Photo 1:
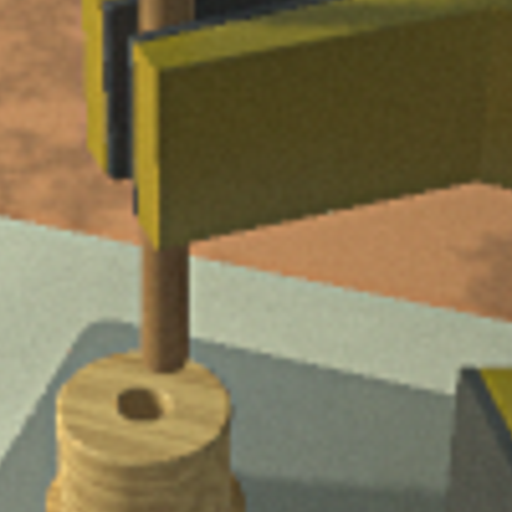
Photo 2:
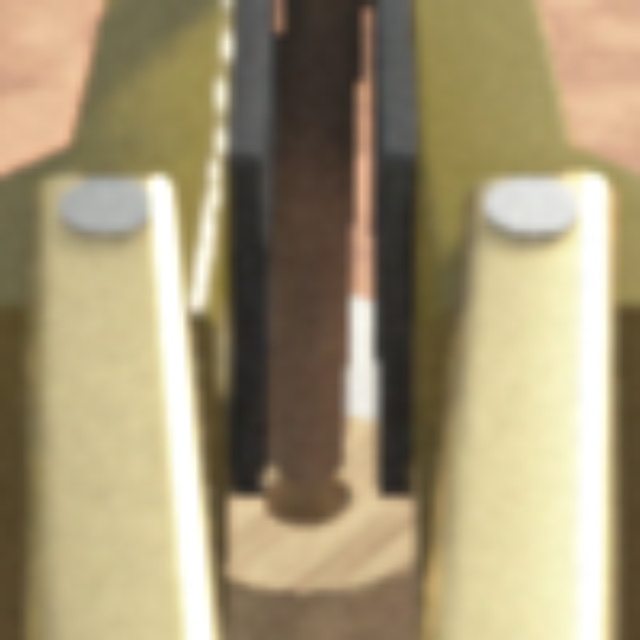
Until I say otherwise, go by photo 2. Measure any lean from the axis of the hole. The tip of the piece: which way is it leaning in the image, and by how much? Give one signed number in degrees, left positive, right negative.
1.7°

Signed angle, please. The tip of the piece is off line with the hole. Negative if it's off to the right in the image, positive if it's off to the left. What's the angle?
1.7°

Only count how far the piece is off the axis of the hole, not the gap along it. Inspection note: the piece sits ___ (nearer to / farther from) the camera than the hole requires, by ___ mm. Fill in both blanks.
Nearer to, 3 mm

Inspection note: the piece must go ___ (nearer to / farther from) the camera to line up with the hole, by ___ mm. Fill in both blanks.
Farther from, 3 mm

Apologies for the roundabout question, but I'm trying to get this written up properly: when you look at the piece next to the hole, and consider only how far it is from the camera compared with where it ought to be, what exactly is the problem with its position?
It's too close to the camera
